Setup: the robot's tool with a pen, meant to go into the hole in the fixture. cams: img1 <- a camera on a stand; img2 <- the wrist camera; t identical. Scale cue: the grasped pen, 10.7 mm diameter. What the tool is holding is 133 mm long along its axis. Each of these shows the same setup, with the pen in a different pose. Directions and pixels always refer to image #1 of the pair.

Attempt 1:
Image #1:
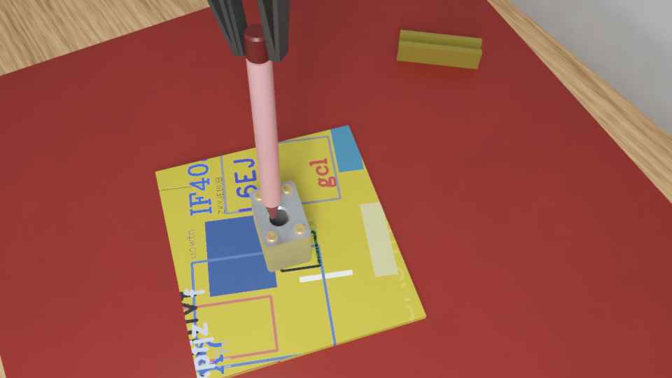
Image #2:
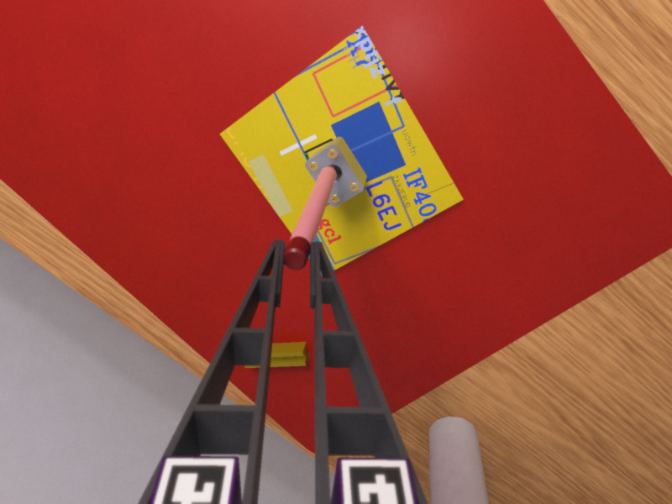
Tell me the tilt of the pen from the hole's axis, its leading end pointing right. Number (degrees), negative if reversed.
-1
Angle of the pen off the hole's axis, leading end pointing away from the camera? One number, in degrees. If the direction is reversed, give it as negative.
-5
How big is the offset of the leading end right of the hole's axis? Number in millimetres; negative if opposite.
-3.2
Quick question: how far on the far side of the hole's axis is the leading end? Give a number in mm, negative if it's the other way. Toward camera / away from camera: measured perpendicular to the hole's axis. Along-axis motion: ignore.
-6.7
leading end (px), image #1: (273, 222)

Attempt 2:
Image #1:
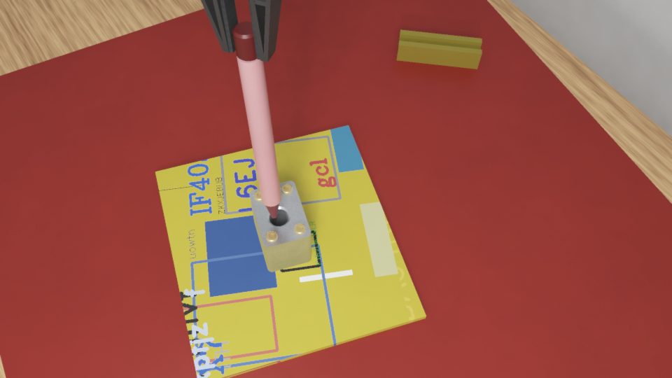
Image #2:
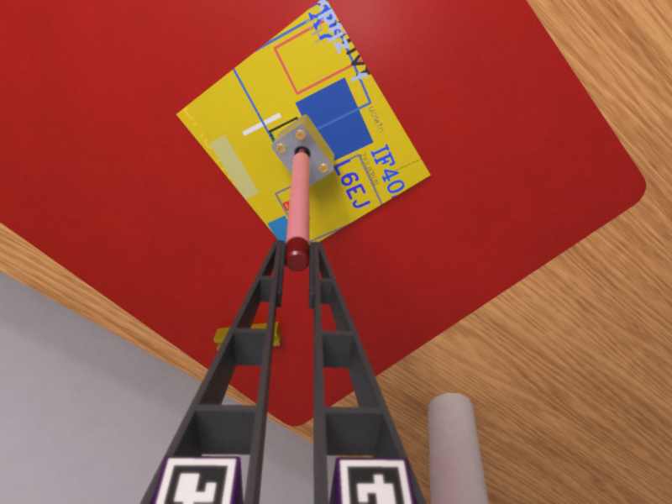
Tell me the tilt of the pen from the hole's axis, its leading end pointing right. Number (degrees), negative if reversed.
+1
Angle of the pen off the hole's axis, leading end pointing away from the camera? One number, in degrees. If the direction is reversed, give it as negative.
-7
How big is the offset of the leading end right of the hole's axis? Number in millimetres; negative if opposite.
-2.4
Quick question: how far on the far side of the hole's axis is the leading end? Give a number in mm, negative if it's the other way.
-4.7
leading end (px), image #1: (275, 221)

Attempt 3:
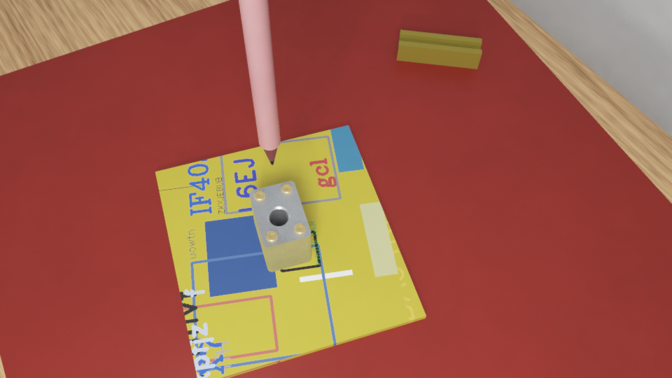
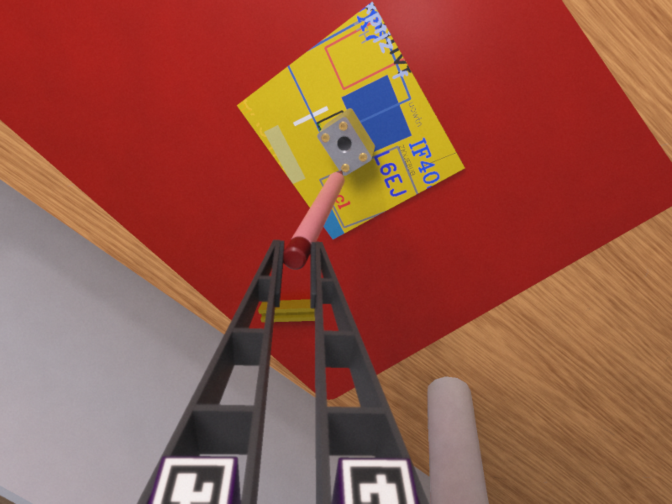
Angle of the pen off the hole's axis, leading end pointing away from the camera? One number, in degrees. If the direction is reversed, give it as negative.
+2
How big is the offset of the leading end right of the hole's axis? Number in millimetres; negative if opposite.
-0.3
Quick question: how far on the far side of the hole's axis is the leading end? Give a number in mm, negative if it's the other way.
+8.7
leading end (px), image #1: (272, 164)
